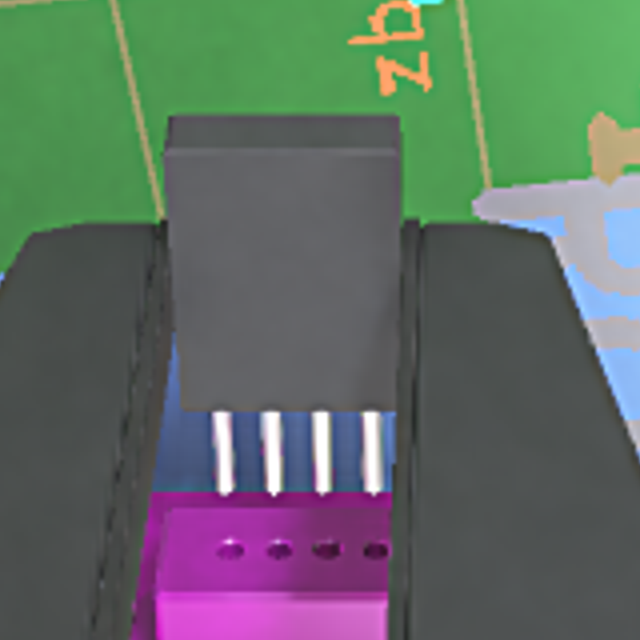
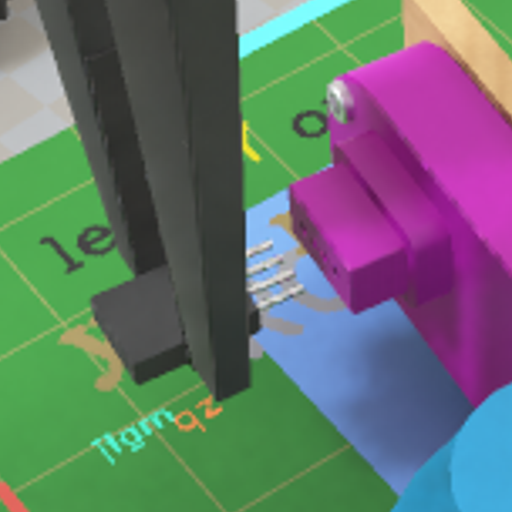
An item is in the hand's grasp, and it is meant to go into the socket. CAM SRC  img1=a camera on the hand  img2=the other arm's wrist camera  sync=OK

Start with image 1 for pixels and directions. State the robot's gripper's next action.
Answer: It's lined up and straight, so guide it straight in.
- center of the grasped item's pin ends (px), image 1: (299, 487)
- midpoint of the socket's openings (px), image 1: (303, 549)
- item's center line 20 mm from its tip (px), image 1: (283, 160)
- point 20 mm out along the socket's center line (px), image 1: (289, 232)
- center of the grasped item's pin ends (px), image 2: (287, 265)
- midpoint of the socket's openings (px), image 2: (319, 250)
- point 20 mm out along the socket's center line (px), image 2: (159, 320)
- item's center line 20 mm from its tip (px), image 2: (125, 336)
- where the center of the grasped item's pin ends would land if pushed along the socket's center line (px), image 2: (319, 251)
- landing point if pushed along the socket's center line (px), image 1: (302, 549)
